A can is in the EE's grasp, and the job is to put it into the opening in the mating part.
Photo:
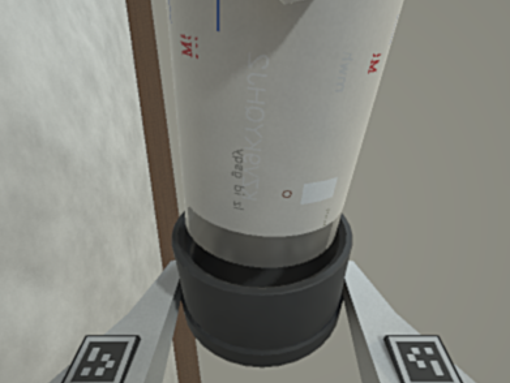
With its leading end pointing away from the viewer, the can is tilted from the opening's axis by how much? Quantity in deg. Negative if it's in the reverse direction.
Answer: 0
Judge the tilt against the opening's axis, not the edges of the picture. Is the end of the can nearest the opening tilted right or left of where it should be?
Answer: left
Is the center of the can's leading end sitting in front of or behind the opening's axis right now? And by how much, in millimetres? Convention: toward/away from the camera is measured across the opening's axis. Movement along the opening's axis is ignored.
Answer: 0 mm
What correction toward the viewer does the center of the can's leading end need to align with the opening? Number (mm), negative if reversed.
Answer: 0
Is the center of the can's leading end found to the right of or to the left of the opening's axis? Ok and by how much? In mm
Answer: 0 mm
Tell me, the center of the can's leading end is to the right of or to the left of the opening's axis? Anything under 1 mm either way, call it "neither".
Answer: neither
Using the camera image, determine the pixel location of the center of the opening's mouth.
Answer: x=262, y=224
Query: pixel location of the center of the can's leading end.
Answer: x=261, y=219
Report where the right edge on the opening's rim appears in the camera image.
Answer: x=338, y=224
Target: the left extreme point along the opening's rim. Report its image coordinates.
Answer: x=185, y=225
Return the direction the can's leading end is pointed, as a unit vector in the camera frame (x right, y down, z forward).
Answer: [-0.08, 0.81, 0.59]
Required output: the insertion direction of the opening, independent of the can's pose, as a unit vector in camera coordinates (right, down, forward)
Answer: [0.00, 0.81, 0.59]
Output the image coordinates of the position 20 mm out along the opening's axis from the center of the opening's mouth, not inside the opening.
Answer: x=262, y=176
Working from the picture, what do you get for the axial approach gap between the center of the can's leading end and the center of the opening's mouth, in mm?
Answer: 2 mm
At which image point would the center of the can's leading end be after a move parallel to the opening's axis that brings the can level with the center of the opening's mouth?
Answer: x=261, y=224
